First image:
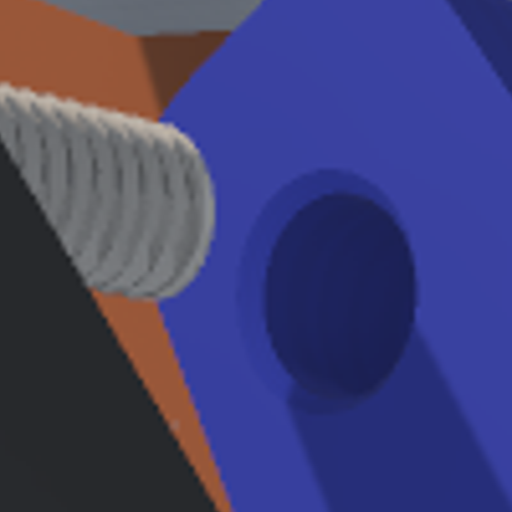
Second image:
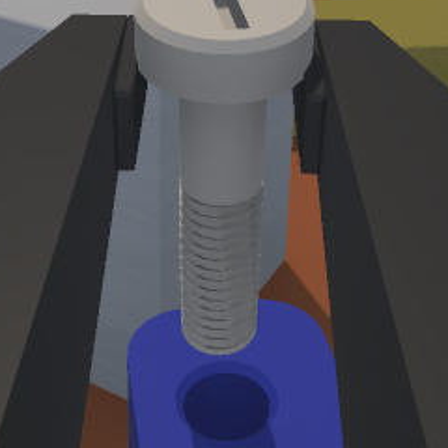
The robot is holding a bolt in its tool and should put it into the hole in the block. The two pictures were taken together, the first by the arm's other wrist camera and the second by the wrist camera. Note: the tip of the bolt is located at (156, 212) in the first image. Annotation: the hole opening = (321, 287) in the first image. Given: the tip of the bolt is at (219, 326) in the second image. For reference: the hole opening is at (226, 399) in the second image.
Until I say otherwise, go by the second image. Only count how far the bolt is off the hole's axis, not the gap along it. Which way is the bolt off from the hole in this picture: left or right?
left

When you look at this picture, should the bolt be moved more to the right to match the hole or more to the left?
right

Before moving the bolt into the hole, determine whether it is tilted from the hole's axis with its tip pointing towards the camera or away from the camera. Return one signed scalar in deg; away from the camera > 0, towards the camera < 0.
6

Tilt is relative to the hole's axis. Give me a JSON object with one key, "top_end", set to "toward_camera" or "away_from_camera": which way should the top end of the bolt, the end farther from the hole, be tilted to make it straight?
{"top_end": "away_from_camera"}

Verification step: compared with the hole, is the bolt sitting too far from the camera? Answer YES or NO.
YES

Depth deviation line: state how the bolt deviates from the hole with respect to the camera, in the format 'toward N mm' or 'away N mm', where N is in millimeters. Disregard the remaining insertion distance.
away 2.2 mm
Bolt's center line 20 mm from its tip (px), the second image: (221, 204)
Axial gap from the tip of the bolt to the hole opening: 9.9 mm
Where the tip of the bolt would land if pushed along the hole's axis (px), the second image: (217, 386)
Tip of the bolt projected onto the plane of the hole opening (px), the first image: (296, 260)
